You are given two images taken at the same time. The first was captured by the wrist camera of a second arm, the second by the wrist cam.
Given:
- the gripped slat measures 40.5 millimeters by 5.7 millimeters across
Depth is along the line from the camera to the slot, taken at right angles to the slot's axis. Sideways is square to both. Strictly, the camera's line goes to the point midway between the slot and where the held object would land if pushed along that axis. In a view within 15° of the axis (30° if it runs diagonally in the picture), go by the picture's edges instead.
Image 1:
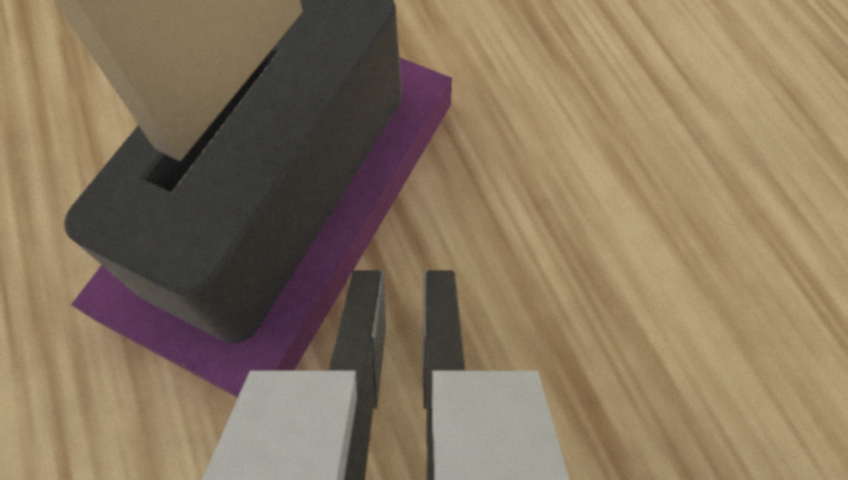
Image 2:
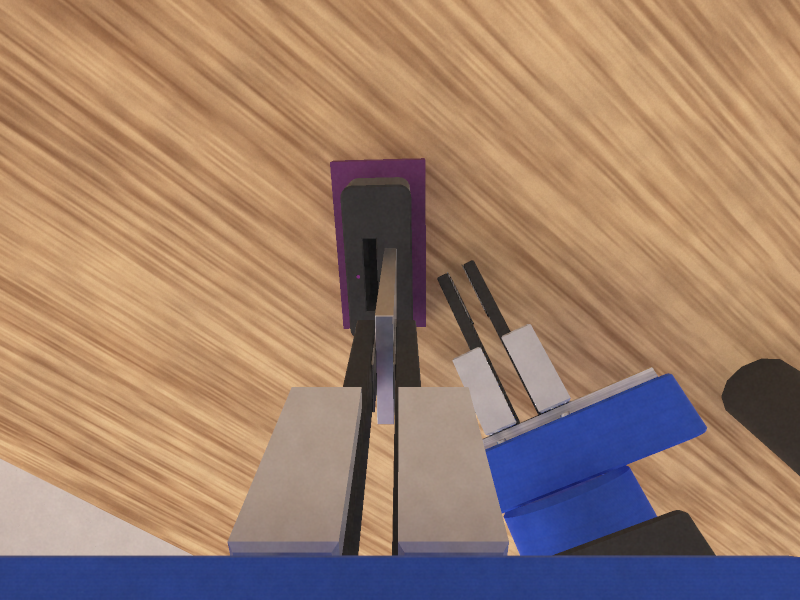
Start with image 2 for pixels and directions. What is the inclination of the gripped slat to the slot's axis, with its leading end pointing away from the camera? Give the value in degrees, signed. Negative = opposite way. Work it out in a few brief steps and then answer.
Leading end at (390, 287)
50 mm back along its center line: (387, 328)
If it were straight, that would be at (388, 330)
The difference has a component of 1.3 px toward the camera
At about 2.26 px/mm, that's 1.3 / 2.26 = 0.6 mm
Its back end leans asin(0.6 / 50) = 1° that way, so its leading end points away from the camera
Answer: 1

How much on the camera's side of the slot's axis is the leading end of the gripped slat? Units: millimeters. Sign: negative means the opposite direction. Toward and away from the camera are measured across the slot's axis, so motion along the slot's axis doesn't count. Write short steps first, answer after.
Image 2: leading end at (390, 287), slot at (371, 276)
Image 1: leading end at (233, 76), slot at (213, 110)
Let g be the gap along the axis, d the offset away from image 2's camera, and s the offset to the right in image 2
s ≈ 11.0 mm
In image 2 it looks 3.4 mm out along the axis: 0.33 g + 0.94 d - 0.07 s = 3.4
In image 1 it looks 4.3 mm out along the axis: 0.64 g - 0.32 d - 0.69 s = 4.3
Solving: g = 17.7 mm, d = -1.8 mm
Answer: 1.8

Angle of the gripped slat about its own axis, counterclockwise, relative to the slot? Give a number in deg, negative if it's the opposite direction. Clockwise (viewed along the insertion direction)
-1
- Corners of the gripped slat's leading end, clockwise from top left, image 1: (279, 2), (302, 12), (180, 161), (155, 149)
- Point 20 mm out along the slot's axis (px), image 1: (181, 48)
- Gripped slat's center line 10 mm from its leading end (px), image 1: (217, 39)
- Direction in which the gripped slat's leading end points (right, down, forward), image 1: [0.01, 0.43, 0.90]
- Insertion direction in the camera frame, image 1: [0.01, 0.42, 0.91]
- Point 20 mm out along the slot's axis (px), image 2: (368, 289)
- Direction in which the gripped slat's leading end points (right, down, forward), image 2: [0.00, -0.36, 0.93]
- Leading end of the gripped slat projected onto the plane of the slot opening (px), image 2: (391, 275)
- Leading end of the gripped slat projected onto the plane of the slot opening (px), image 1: (255, 129)

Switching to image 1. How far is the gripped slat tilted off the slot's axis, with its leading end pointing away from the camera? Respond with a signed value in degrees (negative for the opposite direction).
-1
